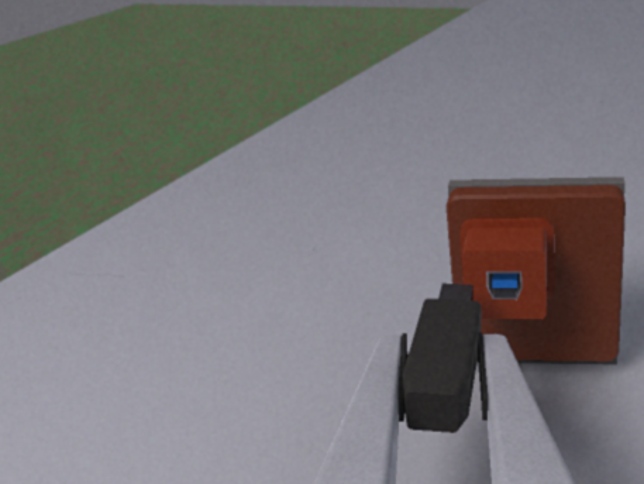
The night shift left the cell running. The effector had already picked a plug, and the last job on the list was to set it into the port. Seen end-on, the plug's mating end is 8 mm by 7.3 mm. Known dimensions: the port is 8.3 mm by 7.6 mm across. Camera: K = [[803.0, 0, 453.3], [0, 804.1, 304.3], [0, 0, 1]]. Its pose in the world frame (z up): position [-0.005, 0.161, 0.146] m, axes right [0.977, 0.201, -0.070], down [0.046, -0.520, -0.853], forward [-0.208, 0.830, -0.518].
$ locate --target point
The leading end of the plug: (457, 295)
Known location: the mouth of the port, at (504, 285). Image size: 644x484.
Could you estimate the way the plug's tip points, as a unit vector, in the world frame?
[-0.09, 1.00, -0.01]

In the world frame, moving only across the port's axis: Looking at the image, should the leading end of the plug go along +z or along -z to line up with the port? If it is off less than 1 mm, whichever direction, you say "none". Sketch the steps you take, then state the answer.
Move right ≈ 11.4 mm, along [0.98, 0.08, -0.20]
Move to the far side ≈ -1.8 mm, along [-0.20, -0.02, -0.98]
z: 11.4 × -0.2 + -1.8 × -0.98 = -0.5 mm
Answer: none

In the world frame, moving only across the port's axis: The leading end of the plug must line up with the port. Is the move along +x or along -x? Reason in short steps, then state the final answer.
Move right ≈ 11.4 mm, along [0.98, 0.08, -0.20]
Move to the far side ≈ -1.8 mm, along [-0.20, -0.02, -0.98]
x: 11.4 × 0.98 + -1.8 × -0.2 = 11.5 mm
Answer: +x

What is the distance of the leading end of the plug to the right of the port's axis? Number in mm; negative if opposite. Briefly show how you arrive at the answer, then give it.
Tip at (457, 295), port at (504, 285)
Gap along the axis ≈ 6.2 mm
Pushed straight in, it lands at (460, 283)
Its miss has a component of 43.6 px left
Scale that way ≈ 3.81 px/mm
Offset = 43.6 / 3.81 = 11.4 mm
Answer: -11.4

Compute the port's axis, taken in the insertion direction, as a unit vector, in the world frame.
[-0.08, 1.00, 0.00]

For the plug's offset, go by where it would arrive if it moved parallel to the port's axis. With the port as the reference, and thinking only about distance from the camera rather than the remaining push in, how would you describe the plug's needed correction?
Closer to the camera

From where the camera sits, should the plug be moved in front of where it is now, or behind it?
in front

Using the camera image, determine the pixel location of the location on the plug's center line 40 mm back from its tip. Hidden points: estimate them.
(437, 390)

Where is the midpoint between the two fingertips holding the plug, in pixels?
(442, 343)

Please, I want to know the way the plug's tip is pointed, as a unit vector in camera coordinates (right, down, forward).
[0.11, -0.52, 0.85]

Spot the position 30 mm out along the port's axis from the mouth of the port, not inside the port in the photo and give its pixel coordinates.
(495, 351)

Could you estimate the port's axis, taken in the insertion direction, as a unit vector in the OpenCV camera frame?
[0.12, -0.52, 0.84]

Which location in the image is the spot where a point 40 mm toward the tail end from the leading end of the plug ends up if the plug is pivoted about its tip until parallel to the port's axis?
(436, 391)

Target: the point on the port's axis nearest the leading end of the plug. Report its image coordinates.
(502, 297)
